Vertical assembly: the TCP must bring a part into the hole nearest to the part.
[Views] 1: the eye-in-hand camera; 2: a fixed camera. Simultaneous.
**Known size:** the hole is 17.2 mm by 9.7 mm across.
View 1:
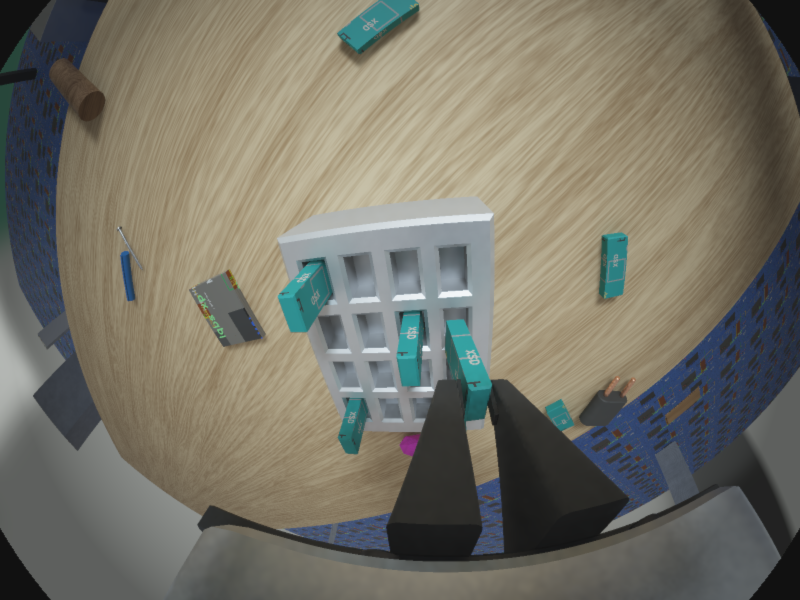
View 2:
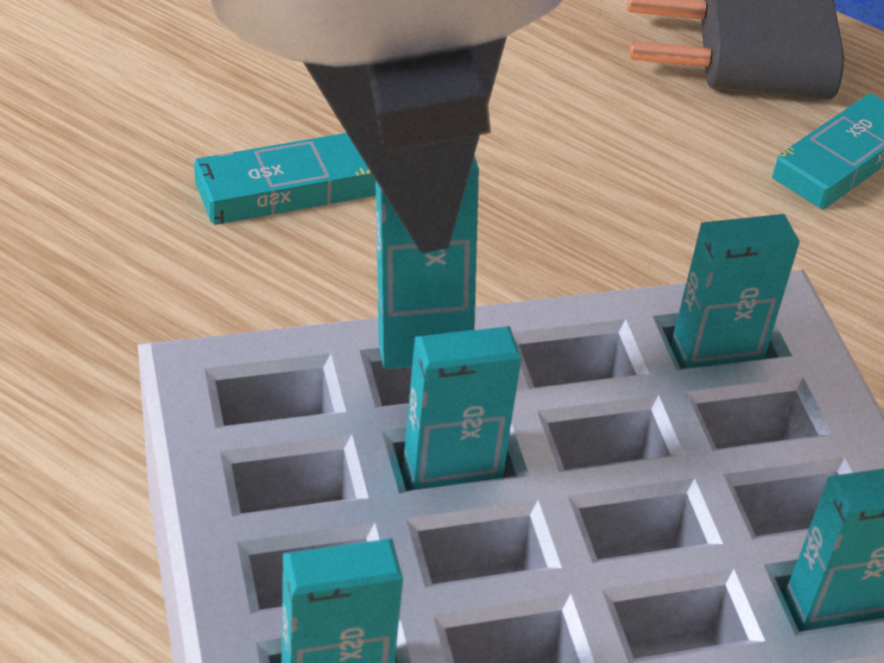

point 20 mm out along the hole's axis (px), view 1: (460, 363)
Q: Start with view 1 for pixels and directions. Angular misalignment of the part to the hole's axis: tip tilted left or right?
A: left
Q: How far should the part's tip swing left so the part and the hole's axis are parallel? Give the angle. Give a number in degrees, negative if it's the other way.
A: -8
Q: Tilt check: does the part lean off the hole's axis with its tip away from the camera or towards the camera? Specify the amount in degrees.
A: away, 1°
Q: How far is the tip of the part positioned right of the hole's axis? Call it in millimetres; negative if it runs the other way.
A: -1.3
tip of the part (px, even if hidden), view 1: (453, 335)
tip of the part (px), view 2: (425, 354)
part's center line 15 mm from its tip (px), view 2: (426, 276)
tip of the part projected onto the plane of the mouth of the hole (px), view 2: (423, 378)
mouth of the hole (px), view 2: (429, 371)
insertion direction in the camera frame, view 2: [-0.08, 0.70, 0.71]
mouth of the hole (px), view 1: (456, 329)
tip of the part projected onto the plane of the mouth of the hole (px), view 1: (453, 326)
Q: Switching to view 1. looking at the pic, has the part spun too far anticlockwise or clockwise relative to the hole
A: clockwise
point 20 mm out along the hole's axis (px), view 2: (438, 279)
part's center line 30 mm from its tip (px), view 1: (472, 390)
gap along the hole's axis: 5.4 mm
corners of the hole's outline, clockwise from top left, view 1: (443, 311), (468, 309), (468, 345), (445, 347)
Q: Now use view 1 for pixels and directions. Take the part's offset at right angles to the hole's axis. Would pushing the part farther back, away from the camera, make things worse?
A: No
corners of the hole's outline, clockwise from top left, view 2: (370, 355), (474, 343), (489, 386), (382, 400)
